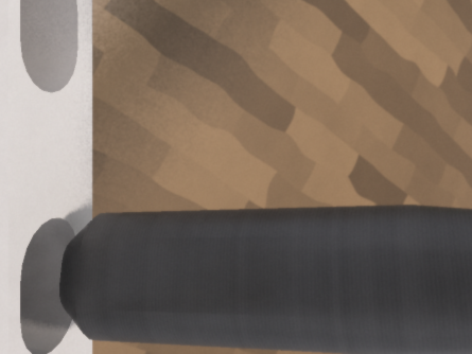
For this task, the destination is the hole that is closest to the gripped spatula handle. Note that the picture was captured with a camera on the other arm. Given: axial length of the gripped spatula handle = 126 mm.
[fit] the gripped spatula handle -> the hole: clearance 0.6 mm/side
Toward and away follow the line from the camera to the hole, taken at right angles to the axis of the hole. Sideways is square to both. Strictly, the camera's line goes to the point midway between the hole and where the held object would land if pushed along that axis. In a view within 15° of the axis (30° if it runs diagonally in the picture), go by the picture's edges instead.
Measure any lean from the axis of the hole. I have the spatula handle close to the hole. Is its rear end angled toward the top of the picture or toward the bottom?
Top

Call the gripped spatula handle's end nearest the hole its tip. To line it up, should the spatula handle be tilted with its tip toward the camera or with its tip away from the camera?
Tilt it 3.5° with its tip toward the camera.

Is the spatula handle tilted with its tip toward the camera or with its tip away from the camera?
It's tilted 3.5° with its tip away from the camera.

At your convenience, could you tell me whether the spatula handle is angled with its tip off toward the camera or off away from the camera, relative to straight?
Away

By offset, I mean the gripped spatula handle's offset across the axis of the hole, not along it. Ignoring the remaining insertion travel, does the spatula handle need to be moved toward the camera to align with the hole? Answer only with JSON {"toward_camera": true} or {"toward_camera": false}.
{"toward_camera": true}

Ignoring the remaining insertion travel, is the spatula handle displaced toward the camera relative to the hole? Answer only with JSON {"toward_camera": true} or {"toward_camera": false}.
{"toward_camera": false}

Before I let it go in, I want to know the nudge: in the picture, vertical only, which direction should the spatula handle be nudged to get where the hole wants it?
Down

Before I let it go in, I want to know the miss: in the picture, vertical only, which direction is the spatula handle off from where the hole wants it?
Up

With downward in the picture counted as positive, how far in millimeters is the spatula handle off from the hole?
-1.6 mm

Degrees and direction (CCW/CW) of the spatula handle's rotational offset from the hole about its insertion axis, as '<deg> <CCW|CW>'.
18.2 CW
